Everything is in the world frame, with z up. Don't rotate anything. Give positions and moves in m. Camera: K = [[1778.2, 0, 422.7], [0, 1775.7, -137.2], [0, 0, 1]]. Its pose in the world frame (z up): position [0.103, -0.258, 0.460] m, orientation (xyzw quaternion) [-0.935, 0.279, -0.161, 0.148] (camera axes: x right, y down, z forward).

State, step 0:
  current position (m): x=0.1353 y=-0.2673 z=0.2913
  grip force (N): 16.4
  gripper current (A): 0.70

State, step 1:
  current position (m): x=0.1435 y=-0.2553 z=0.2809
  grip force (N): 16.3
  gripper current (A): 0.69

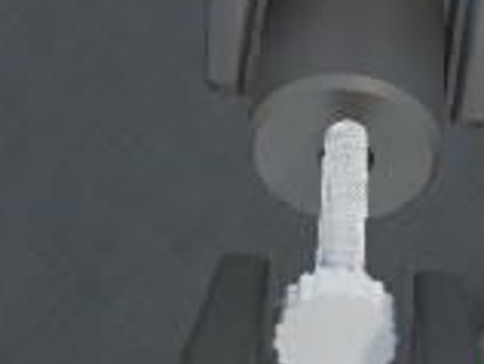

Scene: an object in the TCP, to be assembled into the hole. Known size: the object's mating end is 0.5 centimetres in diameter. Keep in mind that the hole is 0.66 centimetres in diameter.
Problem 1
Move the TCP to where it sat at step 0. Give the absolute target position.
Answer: x=0.1353 y=-0.2673 z=0.2913

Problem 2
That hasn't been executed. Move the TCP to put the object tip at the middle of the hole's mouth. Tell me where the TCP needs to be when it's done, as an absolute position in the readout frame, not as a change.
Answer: x=0.1439 y=-0.2568 z=0.2746
